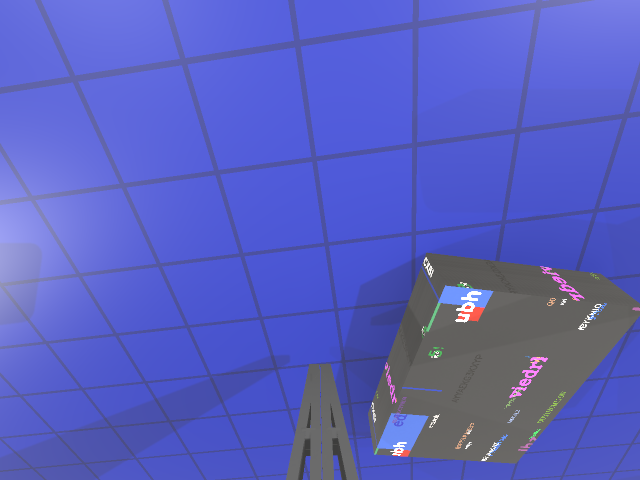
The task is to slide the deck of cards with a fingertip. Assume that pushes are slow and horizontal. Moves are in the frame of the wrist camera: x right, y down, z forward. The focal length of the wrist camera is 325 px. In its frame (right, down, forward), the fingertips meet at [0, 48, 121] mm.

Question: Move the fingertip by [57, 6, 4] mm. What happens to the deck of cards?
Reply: It slides along with almost no turn.

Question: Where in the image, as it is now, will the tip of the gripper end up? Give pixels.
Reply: [467, 378]

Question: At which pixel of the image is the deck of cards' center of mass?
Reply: [477, 372]
